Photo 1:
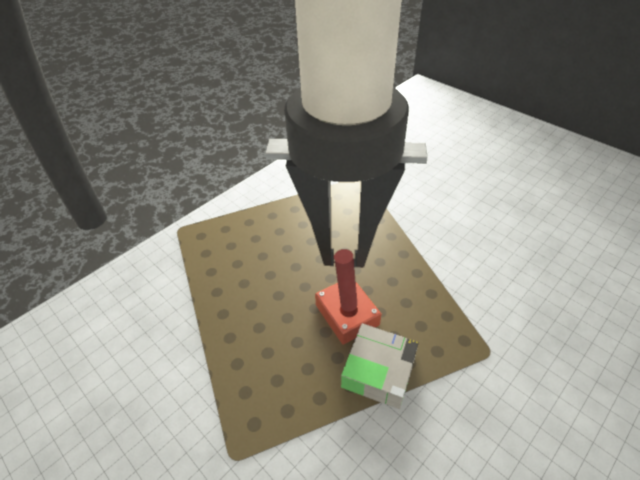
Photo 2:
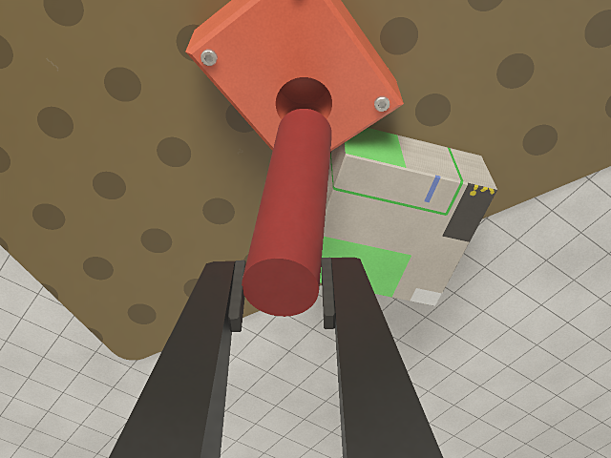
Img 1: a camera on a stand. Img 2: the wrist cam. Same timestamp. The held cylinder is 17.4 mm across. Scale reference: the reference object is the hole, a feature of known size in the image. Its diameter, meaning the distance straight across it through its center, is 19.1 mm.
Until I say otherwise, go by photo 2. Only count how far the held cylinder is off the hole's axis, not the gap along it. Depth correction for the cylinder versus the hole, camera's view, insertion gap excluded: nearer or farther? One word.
nearer

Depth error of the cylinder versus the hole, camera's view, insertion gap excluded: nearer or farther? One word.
farther

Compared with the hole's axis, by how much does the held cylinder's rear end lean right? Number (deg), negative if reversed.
-5

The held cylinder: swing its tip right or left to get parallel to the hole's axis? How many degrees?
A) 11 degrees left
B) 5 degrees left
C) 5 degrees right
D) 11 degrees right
B

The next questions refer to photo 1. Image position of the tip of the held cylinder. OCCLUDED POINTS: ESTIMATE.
[349, 304]

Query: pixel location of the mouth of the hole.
[348, 309]

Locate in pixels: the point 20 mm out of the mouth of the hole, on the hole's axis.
[349, 298]

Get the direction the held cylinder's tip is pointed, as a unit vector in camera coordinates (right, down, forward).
[0.11, 0.68, 0.73]

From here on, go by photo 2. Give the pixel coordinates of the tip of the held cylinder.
[304, 133]

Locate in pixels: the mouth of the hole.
[303, 104]

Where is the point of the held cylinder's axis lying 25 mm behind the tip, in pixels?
[298, 174]

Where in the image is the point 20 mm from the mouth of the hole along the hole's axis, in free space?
[304, 131]

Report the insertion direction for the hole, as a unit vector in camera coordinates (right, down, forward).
[-0.01, -0.59, 0.81]

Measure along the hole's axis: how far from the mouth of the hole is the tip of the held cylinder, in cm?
1.49 cm

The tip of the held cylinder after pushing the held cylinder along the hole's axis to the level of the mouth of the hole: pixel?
[304, 113]

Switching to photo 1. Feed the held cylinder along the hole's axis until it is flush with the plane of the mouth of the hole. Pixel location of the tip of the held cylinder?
[348, 312]
